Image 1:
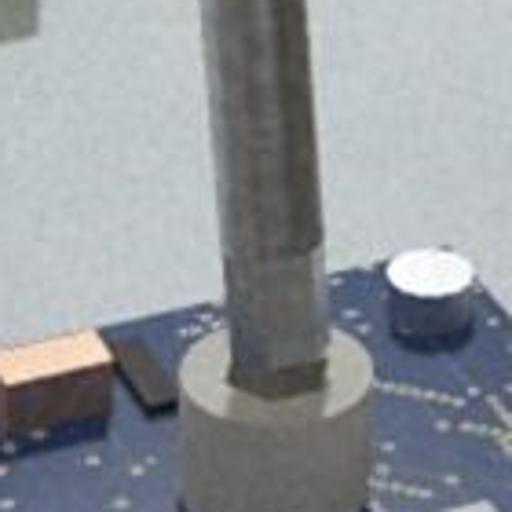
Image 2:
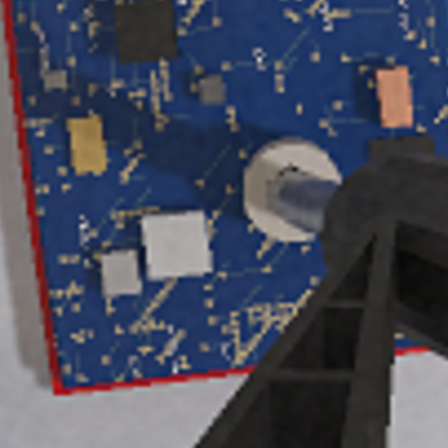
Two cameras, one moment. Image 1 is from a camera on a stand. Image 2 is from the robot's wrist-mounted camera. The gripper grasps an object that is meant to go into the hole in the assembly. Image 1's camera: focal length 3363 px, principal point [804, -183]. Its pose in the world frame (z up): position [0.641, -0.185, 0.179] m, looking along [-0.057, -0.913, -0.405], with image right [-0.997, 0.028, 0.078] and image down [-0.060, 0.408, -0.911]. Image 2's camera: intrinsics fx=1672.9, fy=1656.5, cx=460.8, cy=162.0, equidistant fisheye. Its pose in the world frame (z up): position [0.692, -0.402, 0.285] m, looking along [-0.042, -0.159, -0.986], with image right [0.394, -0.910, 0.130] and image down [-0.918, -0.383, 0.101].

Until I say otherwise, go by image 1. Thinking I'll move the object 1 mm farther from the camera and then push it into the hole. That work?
No. Tilt the object's back end 5 degrees right and 11 degrees closer to the camera, pivoting on its leading end. Roll it 6 degrees counterclockwise, as seen from its back end. Then make that move, and push it straight in.
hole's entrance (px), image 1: [277, 370]
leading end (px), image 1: [281, 356]
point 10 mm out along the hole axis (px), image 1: [278, 266]
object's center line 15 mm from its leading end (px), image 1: [267, 184]
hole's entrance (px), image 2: [293, 193]
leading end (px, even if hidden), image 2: [288, 195]
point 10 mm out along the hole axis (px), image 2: [295, 201]
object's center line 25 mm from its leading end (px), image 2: [329, 210]
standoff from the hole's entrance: 2 mm
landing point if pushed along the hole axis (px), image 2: [288, 194]
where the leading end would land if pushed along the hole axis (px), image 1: [281, 375]
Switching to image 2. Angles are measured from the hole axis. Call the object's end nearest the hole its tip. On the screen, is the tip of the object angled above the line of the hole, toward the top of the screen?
No
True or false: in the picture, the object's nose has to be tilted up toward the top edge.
True
